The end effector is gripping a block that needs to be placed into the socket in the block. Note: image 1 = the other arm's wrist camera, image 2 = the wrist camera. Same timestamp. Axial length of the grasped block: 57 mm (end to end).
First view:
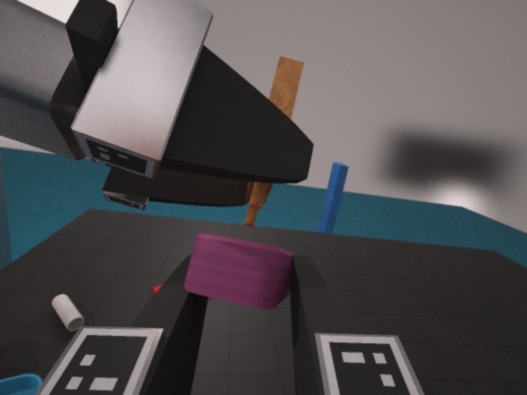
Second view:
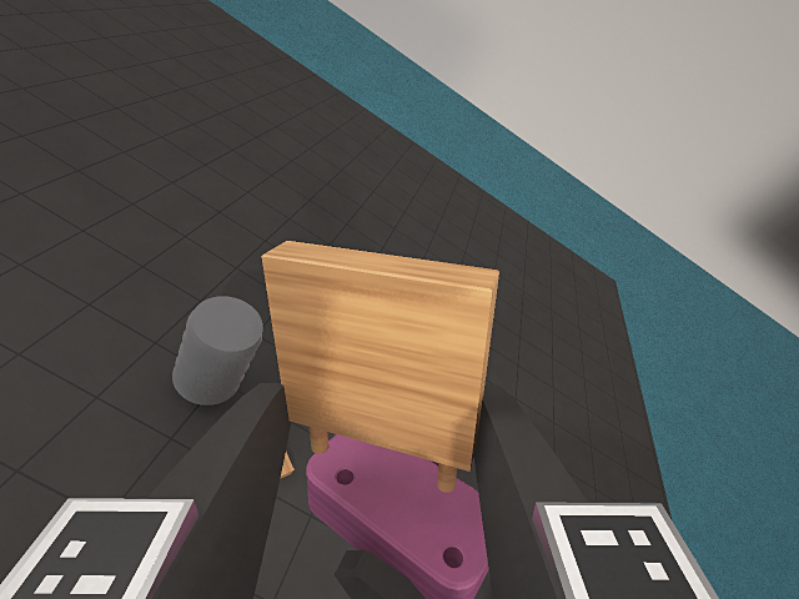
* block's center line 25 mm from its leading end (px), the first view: [265, 160]
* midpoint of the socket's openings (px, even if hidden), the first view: [235, 241]
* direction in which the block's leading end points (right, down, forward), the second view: [-0.01, 0.88, 0.47]
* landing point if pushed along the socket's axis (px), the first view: [246, 244]
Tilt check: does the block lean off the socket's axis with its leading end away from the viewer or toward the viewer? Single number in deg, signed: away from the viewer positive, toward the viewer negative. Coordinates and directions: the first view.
-5
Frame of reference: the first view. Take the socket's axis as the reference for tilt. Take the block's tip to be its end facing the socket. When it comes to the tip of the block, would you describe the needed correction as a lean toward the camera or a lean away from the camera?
Away
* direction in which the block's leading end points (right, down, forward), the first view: [-0.22, 0.93, -0.29]
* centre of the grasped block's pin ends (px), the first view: [251, 218]
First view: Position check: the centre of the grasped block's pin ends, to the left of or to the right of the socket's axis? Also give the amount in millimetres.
4.1 mm right
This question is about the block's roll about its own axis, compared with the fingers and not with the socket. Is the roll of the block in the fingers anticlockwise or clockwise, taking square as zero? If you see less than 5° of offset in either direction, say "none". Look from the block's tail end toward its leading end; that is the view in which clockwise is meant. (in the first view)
clockwise
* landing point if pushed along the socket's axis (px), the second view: [378, 490]
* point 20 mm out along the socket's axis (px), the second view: [401, 463]
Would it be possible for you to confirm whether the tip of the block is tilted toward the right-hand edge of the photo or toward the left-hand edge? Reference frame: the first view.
It is tilted toward the left-hand edge.
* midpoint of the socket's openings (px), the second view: [395, 513]
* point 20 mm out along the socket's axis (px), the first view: [246, 188]
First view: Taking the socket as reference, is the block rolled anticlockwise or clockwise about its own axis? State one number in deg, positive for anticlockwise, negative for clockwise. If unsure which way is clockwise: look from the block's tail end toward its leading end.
+16
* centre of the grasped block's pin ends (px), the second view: [380, 466]
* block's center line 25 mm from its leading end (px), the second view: [378, 390]
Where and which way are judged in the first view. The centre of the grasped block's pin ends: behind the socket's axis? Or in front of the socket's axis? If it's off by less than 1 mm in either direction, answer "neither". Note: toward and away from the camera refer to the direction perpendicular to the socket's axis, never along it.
behind
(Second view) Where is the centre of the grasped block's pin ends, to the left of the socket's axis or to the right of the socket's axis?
left
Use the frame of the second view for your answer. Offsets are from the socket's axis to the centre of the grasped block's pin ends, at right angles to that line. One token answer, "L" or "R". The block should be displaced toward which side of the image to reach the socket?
R
